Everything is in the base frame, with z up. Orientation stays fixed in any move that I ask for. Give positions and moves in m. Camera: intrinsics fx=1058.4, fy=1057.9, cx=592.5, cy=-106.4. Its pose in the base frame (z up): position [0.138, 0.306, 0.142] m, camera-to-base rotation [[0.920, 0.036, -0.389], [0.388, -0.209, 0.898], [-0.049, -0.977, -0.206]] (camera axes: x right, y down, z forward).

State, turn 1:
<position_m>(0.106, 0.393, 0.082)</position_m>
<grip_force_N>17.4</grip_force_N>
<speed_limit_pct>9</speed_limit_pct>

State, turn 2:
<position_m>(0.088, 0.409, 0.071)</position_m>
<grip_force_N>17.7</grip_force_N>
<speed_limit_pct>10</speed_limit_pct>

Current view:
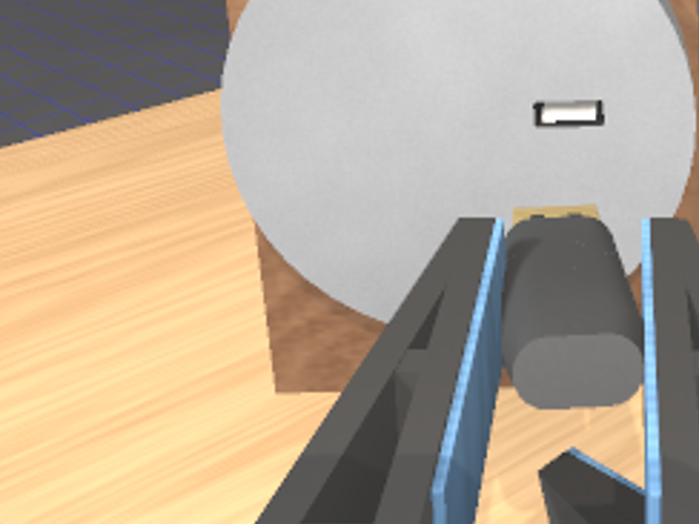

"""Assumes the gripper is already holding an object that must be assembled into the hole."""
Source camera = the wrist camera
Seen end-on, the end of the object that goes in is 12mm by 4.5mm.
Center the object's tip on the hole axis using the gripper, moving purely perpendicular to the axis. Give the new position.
(0.088, 0.409, 0.071)

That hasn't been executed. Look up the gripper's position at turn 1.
(0.106, 0.393, 0.082)
